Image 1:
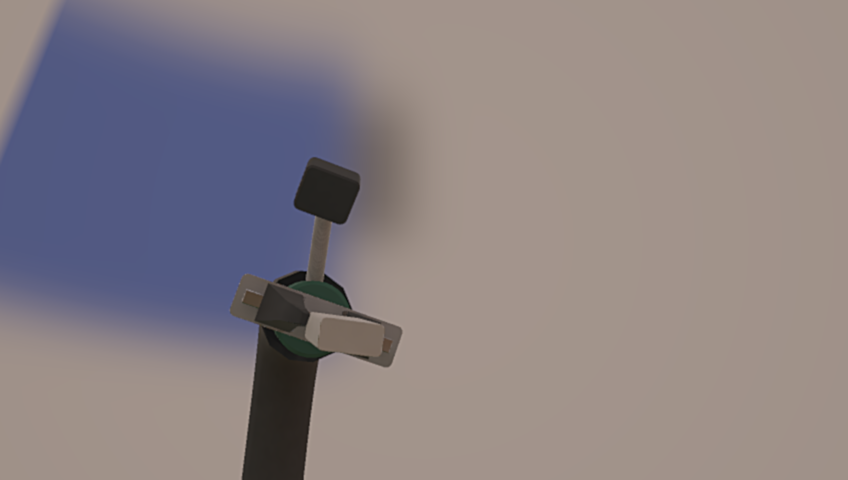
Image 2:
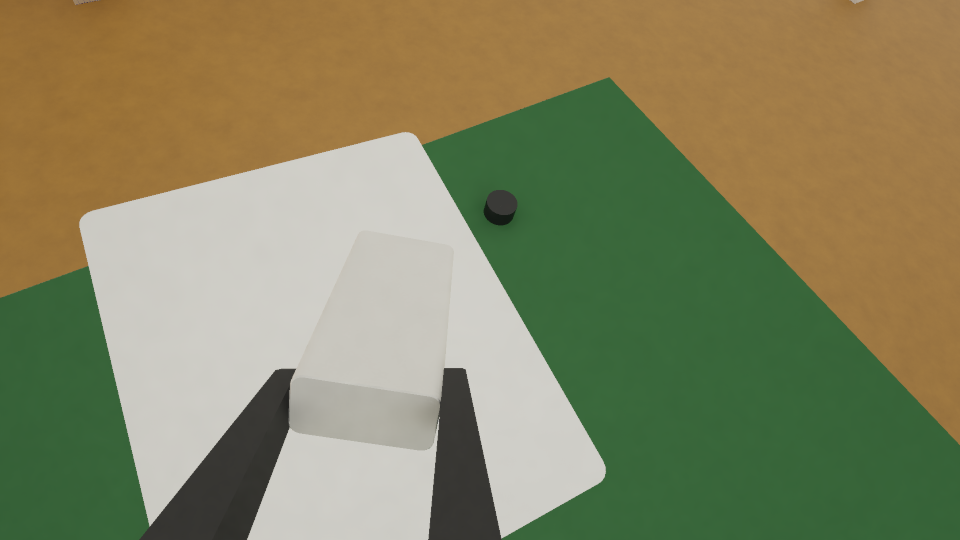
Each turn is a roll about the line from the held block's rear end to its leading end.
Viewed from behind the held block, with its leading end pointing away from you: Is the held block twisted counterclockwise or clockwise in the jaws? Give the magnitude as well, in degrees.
Clockwise, 11°
